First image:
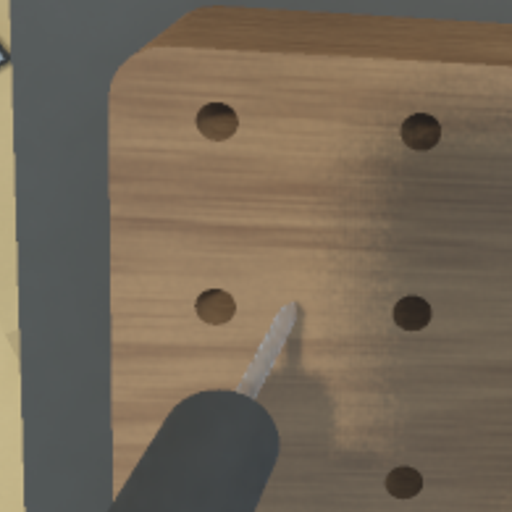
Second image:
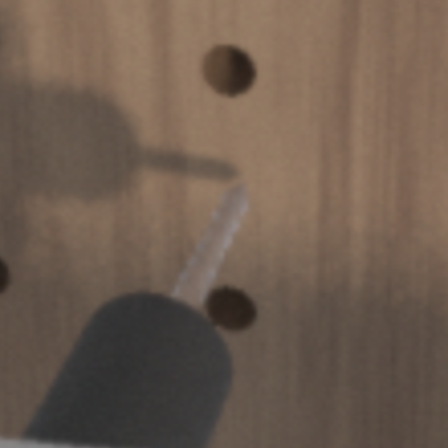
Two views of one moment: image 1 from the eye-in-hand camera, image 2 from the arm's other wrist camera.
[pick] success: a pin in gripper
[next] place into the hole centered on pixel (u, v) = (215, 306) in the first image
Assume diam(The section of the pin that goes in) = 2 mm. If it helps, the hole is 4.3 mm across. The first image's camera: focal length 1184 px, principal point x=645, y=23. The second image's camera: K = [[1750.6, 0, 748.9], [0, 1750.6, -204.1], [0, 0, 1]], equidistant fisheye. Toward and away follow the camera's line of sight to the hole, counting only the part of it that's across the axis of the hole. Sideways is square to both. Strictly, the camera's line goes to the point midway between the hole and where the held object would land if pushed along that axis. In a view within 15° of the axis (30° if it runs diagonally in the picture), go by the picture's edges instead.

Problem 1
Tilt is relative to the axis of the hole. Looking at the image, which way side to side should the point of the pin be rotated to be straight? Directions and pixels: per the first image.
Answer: Left
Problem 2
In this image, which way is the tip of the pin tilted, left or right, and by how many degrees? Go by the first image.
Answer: Right, 3 degrees
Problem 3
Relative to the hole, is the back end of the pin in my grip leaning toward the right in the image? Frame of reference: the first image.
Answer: No
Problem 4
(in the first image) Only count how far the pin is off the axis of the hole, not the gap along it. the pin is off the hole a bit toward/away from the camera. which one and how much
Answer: toward, 4.7 mm
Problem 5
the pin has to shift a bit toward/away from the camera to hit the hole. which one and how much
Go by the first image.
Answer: away, 4.7 mm
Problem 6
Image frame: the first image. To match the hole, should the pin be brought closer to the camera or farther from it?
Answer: Farther
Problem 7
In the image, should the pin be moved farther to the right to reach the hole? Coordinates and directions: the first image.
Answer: No
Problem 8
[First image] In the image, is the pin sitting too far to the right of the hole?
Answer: Yes
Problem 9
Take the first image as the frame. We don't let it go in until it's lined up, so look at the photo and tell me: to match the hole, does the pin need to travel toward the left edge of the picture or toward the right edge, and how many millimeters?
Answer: Toward the left edge, 7.3 mm
